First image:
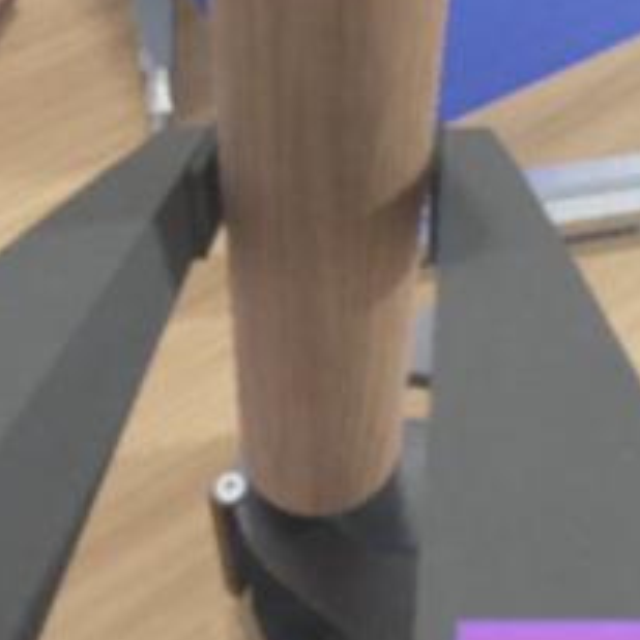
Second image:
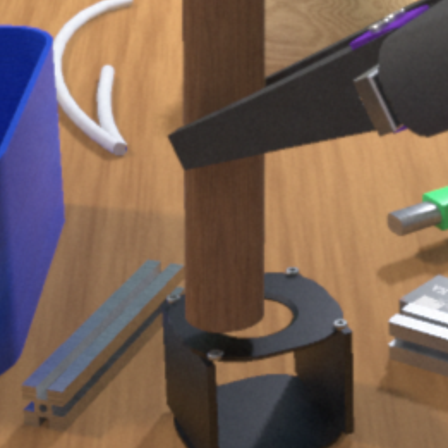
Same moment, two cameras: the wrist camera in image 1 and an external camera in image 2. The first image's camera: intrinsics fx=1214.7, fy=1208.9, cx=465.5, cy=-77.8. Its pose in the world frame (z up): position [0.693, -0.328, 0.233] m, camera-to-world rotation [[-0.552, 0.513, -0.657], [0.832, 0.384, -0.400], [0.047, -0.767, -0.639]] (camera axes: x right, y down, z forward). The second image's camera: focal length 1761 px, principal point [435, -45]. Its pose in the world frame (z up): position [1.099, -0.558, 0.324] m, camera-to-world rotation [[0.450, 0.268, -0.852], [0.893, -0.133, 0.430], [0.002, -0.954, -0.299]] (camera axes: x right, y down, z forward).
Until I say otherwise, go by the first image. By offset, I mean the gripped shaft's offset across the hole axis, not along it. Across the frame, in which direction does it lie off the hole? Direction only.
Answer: left

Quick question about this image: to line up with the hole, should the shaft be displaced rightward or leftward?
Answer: It should be displaced rightward.

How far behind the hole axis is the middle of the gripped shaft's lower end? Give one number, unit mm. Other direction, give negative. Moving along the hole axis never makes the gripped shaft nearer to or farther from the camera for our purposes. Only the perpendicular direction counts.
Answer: 1.3

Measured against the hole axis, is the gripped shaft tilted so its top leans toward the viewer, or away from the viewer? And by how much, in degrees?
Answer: 1 degree toward
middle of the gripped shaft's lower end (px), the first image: [320, 434]
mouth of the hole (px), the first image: [408, 459]
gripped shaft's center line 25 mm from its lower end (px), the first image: [322, 350]
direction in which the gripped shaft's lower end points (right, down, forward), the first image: [-0.09, 0.76, 0.64]
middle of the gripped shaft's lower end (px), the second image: [224, 313]
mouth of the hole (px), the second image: [251, 314]
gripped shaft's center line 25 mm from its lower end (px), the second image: [224, 241]
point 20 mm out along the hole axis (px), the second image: [250, 258]
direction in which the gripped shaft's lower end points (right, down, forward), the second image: [-0.03, 0.96, 0.27]
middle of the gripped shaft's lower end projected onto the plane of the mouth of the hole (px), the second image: [225, 332]
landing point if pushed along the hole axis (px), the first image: [321, 455]

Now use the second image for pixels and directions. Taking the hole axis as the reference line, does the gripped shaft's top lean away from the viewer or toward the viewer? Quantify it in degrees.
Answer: 1 degree away

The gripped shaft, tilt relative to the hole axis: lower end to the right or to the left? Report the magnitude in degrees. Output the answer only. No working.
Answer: 2 degrees left

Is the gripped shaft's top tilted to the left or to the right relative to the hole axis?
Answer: right
